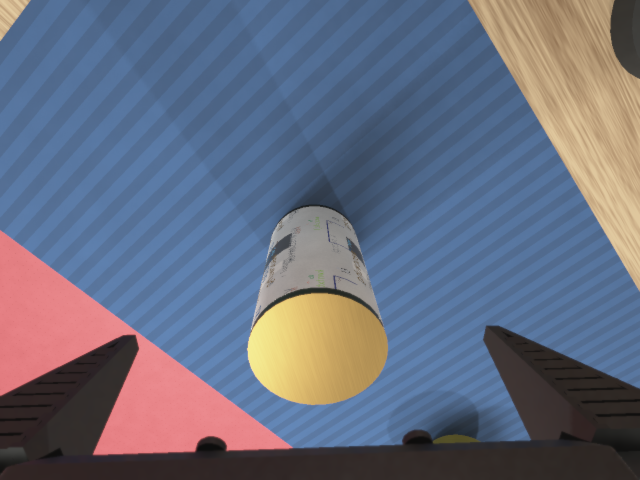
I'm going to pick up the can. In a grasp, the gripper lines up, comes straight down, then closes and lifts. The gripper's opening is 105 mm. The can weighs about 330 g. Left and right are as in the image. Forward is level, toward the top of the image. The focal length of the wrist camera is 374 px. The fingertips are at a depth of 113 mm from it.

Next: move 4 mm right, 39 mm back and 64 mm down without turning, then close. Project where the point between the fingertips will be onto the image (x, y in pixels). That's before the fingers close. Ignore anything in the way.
[319, 318]

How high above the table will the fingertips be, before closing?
106 mm

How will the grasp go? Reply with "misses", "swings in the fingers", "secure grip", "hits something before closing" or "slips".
secure grip

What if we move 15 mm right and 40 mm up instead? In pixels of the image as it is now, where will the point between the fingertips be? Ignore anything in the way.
[387, 461]

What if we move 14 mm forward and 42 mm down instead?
[311, 239]

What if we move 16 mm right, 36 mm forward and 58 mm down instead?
[349, 172]

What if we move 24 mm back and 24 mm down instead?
[312, 348]

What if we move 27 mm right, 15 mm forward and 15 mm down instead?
[394, 268]

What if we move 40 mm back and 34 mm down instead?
[312, 361]

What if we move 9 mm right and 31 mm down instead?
[334, 284]

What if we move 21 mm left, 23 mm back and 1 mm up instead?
[248, 399]
